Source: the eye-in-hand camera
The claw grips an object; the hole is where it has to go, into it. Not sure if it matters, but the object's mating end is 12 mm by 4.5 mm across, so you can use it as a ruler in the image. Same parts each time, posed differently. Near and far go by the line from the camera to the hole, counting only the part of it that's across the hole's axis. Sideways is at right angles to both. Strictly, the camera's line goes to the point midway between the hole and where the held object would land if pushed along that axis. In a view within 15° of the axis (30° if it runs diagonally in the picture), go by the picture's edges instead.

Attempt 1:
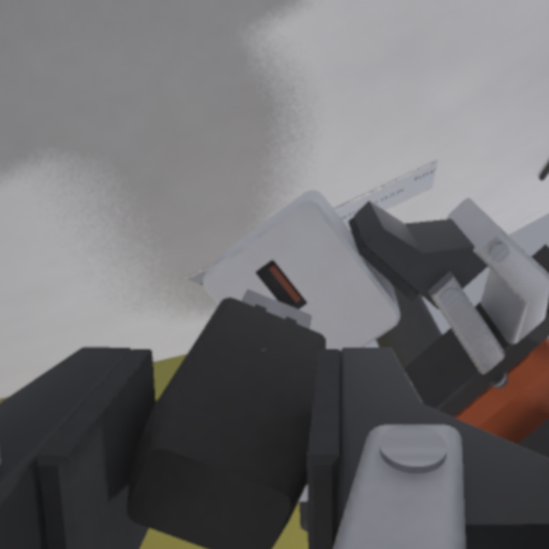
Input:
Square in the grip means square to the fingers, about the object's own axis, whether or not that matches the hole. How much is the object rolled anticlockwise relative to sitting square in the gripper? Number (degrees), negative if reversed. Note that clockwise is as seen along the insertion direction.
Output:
-23
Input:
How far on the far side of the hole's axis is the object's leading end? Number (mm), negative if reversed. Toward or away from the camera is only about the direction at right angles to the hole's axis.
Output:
-4.3
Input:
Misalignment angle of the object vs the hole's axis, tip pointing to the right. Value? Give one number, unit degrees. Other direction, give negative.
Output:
0

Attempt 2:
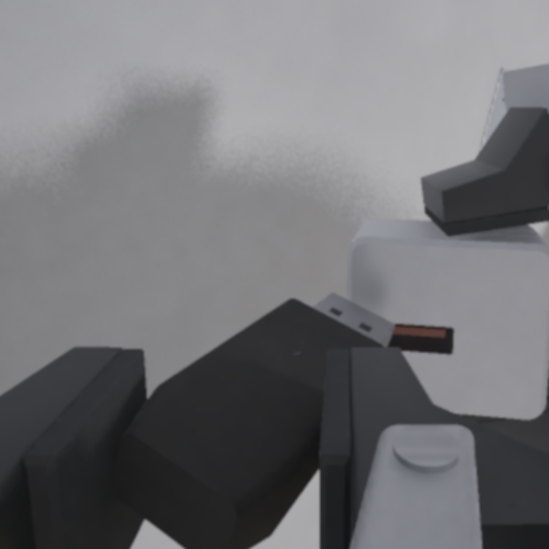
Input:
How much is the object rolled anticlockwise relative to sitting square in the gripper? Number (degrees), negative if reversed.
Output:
-19
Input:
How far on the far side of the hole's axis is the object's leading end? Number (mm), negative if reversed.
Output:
-2.8
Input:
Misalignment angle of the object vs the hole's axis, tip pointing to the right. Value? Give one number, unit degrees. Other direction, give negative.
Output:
14

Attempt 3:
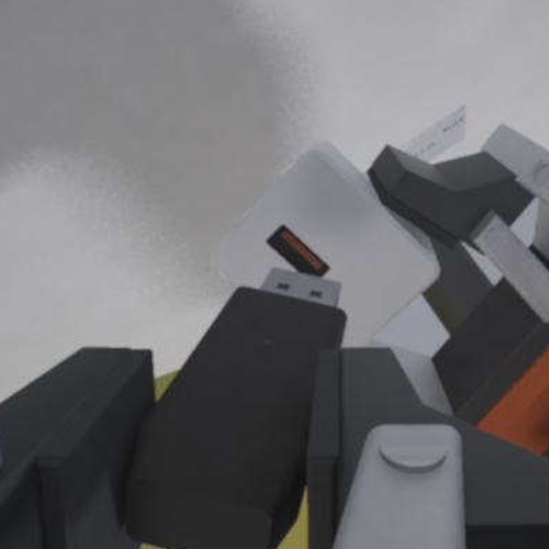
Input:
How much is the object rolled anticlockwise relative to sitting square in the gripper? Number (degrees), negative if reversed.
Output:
-10
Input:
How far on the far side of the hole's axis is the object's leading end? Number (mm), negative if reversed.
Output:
0.6
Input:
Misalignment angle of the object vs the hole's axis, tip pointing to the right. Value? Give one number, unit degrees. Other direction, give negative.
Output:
3

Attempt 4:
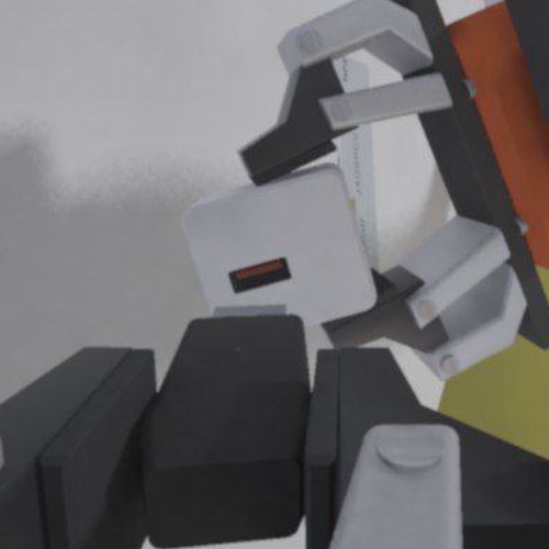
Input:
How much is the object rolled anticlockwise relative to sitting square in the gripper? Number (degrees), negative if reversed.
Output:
0
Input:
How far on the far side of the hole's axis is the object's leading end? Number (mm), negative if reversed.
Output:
0.7
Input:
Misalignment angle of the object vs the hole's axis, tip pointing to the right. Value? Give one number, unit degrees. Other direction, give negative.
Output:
-4

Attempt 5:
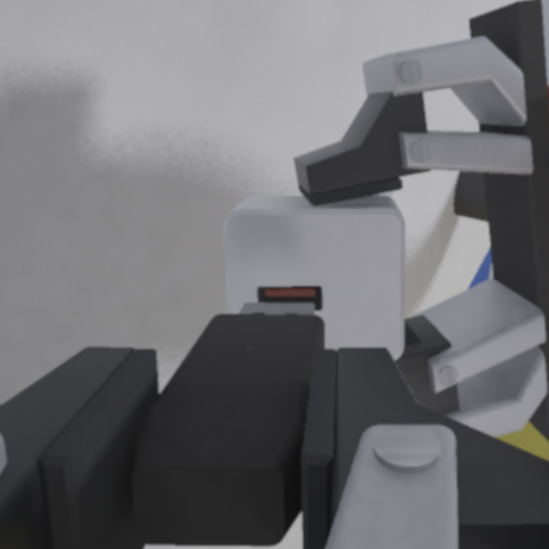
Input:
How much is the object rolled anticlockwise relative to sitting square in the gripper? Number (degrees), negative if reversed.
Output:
0
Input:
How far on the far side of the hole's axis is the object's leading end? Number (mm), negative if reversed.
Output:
-1.2
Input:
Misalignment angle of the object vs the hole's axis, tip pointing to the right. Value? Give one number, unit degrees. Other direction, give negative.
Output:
1

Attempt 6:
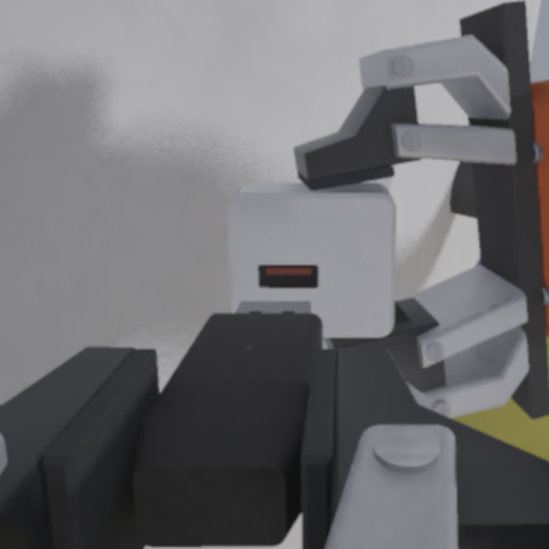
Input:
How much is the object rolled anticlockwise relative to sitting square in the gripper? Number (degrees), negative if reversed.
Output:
0
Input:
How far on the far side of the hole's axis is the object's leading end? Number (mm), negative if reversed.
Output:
0.0
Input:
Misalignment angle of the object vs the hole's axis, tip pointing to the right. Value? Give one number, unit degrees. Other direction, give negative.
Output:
0
